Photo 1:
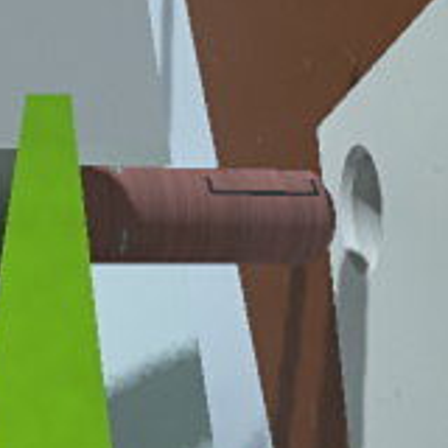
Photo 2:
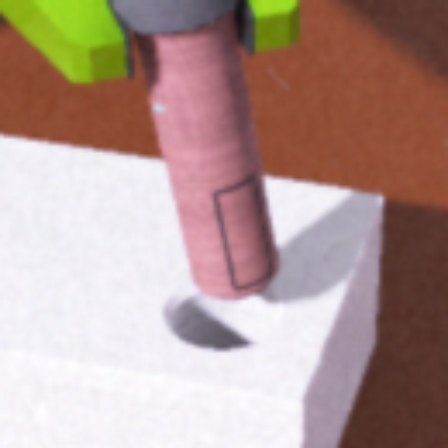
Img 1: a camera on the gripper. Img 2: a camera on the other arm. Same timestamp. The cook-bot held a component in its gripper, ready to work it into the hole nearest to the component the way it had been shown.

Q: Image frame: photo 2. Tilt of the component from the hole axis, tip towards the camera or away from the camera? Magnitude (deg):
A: 4 deg towards
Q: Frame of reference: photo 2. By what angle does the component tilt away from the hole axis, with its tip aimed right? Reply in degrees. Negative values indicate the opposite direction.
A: 10
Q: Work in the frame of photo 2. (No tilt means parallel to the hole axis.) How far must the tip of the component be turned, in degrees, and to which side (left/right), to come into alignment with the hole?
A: 10 degrees, left
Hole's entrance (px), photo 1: (359, 208)
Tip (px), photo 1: (320, 217)
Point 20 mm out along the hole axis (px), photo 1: (217, 208)
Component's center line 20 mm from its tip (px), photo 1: (185, 215)
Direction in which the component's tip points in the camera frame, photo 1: [0.98, 0.04, 0.18]
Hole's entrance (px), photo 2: (222, 312)
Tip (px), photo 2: (238, 283)
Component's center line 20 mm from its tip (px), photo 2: (212, 157)
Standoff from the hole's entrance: 5.0 mm
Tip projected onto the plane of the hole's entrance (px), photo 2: (239, 312)
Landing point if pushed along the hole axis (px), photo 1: (355, 217)
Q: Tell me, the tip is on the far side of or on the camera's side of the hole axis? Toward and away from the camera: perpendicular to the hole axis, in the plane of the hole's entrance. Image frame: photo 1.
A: Far side
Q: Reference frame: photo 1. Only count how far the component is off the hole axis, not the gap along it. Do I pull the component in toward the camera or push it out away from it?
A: Pull it in toward the camera, 2.2 mm.
